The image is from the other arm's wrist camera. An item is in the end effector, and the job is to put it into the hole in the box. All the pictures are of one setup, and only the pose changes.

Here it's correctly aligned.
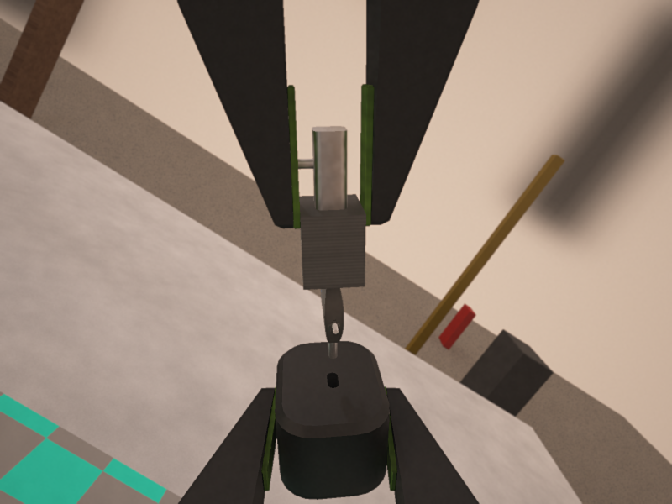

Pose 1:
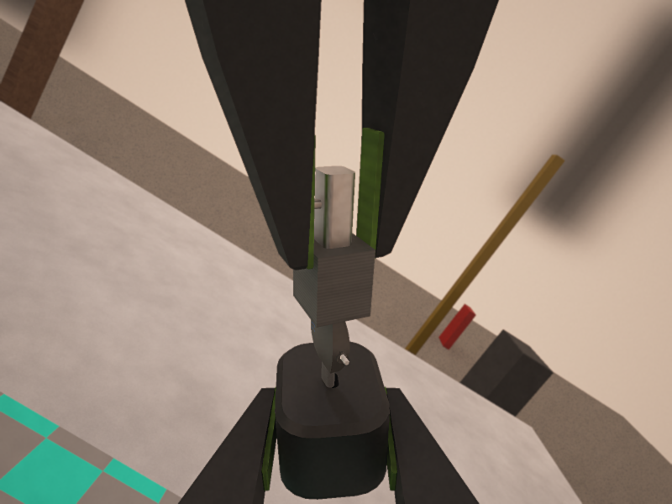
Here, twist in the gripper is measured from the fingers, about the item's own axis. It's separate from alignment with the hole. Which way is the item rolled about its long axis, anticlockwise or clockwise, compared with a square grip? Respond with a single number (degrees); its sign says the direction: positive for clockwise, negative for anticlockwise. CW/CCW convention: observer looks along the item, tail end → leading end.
0
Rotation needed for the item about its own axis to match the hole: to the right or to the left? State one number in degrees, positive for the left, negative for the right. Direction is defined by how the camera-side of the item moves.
19
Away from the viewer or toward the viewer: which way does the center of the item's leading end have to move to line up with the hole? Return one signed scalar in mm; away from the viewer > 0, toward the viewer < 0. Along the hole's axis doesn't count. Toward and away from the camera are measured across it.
1

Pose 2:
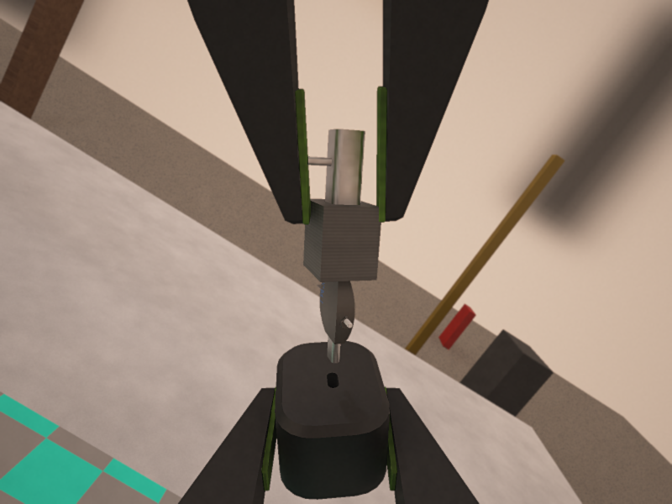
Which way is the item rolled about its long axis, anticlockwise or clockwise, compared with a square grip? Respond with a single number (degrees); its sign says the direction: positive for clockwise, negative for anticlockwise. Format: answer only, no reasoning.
-18
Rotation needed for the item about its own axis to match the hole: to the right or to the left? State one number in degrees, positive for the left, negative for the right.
12
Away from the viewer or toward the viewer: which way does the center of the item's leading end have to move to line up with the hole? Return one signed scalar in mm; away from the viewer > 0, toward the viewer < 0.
2

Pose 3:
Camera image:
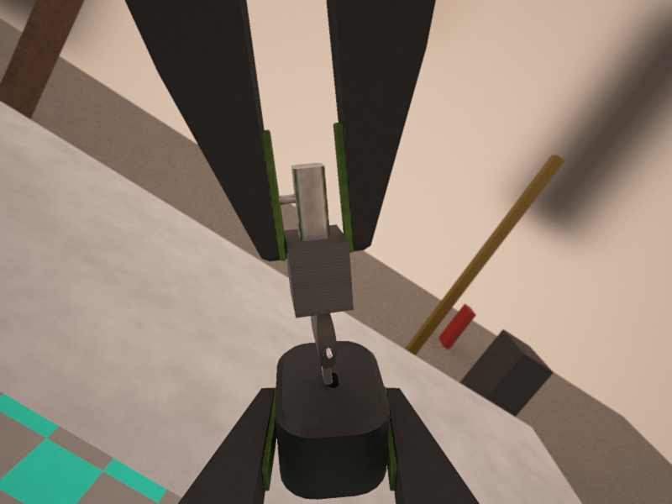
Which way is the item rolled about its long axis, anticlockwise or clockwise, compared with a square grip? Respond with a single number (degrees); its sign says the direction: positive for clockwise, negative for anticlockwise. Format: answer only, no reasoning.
-5
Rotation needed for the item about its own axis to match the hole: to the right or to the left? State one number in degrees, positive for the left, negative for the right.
5
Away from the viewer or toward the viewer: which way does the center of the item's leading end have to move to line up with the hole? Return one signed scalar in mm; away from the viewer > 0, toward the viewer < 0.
0

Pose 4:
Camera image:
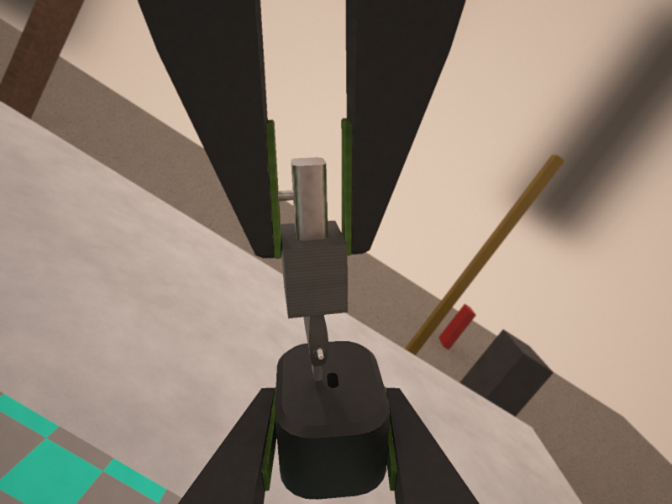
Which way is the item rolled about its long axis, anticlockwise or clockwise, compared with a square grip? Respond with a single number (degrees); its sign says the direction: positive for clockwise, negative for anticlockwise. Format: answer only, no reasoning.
-4
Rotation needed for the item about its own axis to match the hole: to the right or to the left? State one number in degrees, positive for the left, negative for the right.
4
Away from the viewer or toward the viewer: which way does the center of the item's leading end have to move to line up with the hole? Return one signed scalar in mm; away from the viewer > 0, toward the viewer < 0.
0

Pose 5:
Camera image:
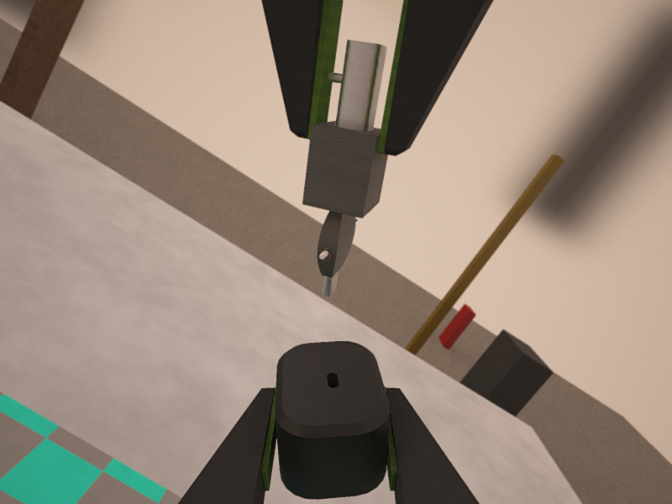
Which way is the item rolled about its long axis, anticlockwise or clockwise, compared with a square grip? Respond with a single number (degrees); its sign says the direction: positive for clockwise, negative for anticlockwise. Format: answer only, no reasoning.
0
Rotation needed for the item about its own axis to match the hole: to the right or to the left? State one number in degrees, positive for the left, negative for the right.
-24
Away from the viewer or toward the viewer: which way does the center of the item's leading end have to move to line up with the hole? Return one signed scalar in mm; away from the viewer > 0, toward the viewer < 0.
-2

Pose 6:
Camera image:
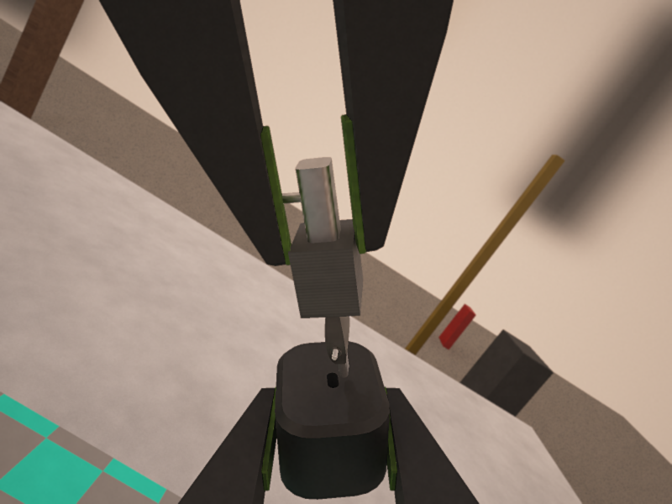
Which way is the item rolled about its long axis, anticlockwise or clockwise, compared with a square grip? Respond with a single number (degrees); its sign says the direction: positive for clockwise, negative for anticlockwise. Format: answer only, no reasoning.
11
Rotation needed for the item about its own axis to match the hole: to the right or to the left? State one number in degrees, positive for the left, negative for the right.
-11
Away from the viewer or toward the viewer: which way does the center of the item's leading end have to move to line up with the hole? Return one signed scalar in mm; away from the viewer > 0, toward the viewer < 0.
0

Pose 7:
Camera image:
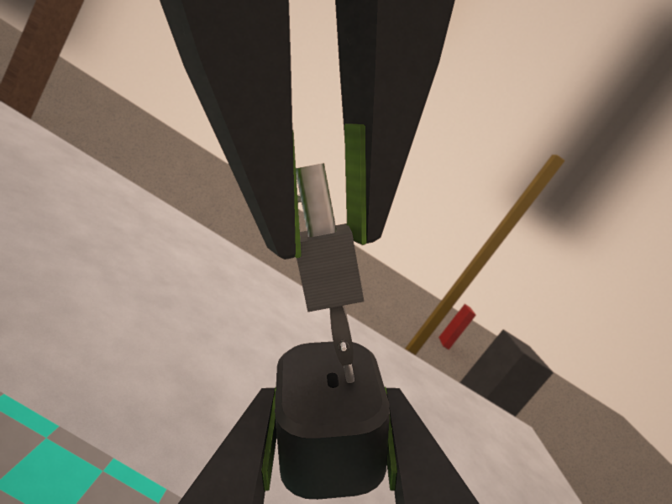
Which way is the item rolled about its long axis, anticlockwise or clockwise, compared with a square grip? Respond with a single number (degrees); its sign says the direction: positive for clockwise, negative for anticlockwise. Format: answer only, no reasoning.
25
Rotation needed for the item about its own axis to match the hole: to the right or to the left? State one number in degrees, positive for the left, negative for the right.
-2
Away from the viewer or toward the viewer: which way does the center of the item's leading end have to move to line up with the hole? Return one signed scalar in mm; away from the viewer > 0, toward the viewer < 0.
0
